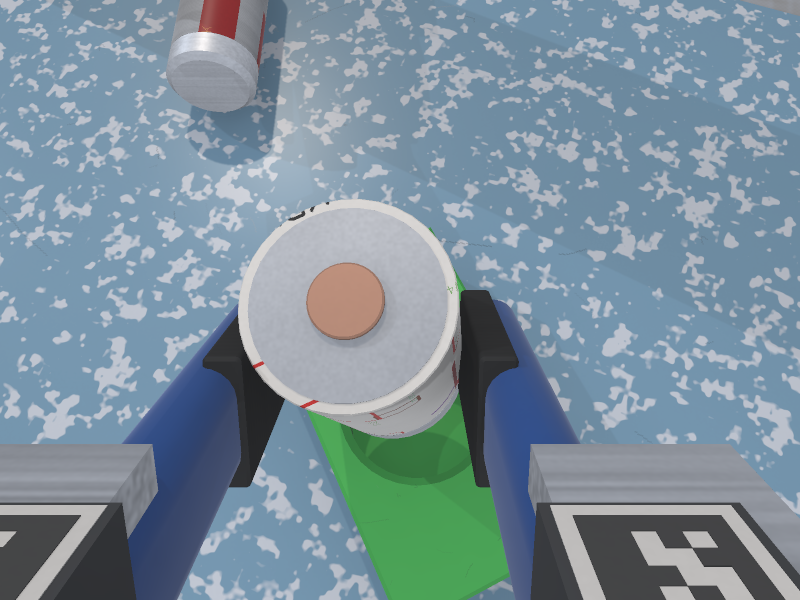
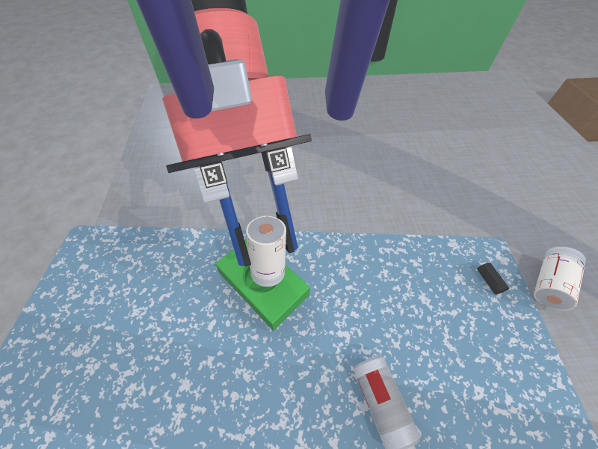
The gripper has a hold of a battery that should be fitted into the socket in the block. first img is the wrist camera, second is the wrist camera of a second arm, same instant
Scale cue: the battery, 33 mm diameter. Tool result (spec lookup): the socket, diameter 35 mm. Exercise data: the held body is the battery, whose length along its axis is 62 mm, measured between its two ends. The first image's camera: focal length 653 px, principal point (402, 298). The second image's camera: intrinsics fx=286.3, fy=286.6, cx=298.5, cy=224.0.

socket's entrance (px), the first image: (416, 405)
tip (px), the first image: (393, 367)
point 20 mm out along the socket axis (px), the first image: (417, 384)
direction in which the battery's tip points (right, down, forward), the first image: [0.10, 0.26, 0.96]
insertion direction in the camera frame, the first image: [0.01, 0.39, 0.92]
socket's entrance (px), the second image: (261, 274)
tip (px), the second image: (267, 272)
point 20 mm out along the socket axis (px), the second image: (259, 265)
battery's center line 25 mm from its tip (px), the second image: (267, 256)
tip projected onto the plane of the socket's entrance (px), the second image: (268, 277)
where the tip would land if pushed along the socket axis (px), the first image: (393, 381)

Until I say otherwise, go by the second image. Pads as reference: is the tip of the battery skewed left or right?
left

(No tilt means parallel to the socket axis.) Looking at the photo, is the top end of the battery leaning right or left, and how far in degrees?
Right, 5°

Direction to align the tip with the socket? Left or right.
left

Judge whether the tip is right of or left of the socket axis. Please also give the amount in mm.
right, 6.3 mm

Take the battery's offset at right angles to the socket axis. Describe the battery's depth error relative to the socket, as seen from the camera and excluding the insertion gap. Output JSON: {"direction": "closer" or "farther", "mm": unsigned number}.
{"direction": "closer", "mm": 5.4}

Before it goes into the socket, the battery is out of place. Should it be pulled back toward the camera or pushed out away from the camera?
Pushed out

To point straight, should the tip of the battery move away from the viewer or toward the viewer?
away
